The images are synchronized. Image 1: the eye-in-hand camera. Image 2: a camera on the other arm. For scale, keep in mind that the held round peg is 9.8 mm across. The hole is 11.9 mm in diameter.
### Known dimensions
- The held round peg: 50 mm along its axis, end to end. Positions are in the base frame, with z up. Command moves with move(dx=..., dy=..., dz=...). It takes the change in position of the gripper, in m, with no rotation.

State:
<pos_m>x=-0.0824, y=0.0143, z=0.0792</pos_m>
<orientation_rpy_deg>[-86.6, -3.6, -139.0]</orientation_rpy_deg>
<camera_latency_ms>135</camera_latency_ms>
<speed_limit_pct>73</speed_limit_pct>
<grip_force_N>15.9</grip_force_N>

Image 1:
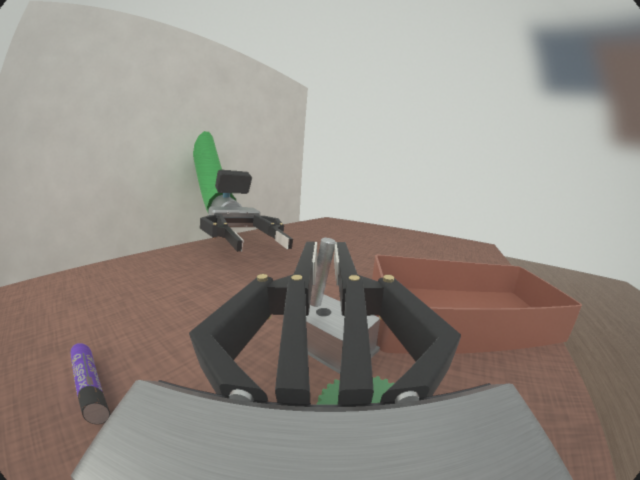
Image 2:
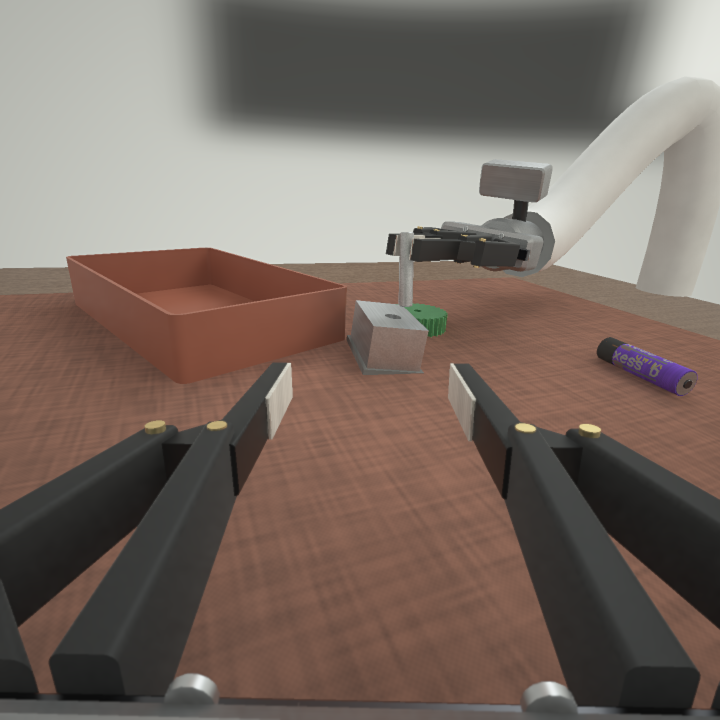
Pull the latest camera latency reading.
135 ms
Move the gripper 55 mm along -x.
move(dx=-0.0550, dy=0.0000, dz=0.0000)
